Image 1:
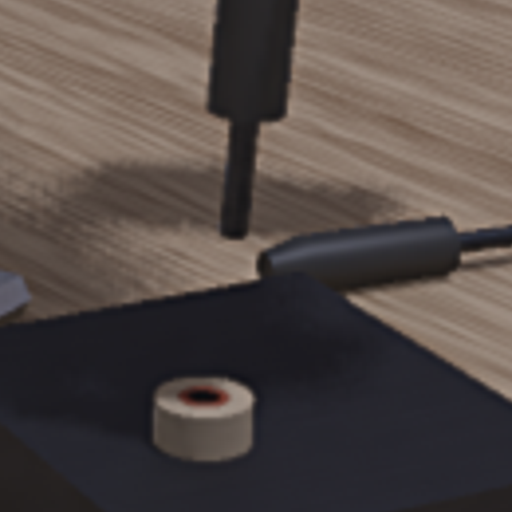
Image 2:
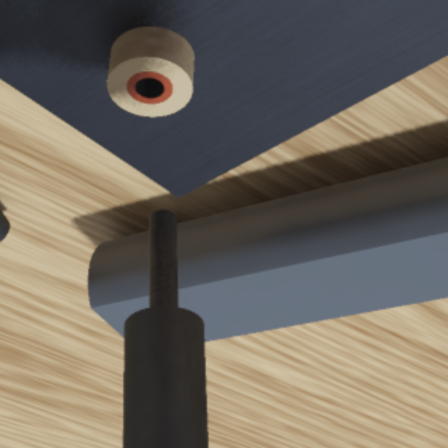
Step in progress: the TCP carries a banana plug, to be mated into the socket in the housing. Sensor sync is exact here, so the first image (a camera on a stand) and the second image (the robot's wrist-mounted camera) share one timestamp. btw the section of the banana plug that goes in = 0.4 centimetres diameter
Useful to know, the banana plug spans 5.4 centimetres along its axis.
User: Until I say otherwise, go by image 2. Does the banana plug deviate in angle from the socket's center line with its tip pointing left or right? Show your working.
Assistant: Tip at (162, 214)
30 mm back along its center line: (165, 409)
If it were straight, that would be at (148, 408)
The difference has a component of 17.1 px right
At about 7.9 px/mm, that's 17.1 / 7.9 = 2.2 mm
Its rear end leans asin(2.2 / 30) = 4° that way, so its tip points left
Answer: left
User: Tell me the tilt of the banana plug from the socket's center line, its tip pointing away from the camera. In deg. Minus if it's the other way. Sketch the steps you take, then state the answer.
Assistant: If it were straight, the banana plug would be seen about 55° from end-on
It's seen about 55° from end-on
Its rear end leans 55 - 55 = 0°
Answer: 0
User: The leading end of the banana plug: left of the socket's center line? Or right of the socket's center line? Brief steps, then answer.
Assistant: Tip at (162, 214), socket at (149, 87)
Gap along the axis ≈ 23.9 mm
Pushed straight in, it lands at (172, 89)
Its miss has a component of 22.4 px right
Scale that way ≈ 6.4 px/mm
Offset = 22.4 / 6.4 = 3.5 mm
Answer: right
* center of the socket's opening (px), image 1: (203, 397)
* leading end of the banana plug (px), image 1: (233, 237)
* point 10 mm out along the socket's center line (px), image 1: (205, 329)
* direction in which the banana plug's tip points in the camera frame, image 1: [-0.05, 0.93, 0.35]
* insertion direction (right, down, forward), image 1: [0.02, 0.95, 0.32]
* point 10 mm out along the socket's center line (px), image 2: (145, 137)
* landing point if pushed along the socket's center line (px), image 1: (228, 401)
